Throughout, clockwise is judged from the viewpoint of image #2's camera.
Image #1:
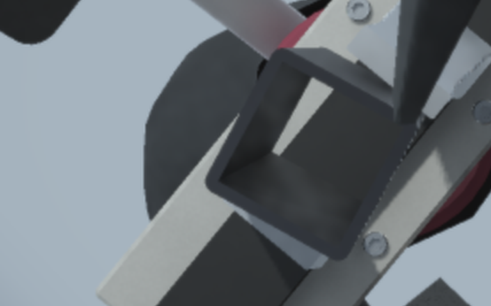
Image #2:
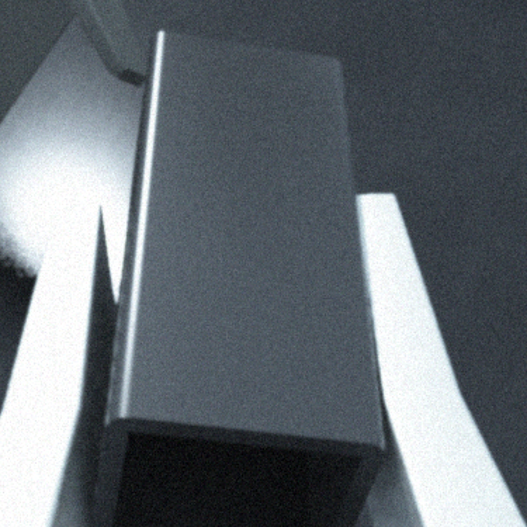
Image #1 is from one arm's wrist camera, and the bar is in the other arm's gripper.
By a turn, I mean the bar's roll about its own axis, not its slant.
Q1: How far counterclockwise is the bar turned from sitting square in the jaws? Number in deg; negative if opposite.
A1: -11
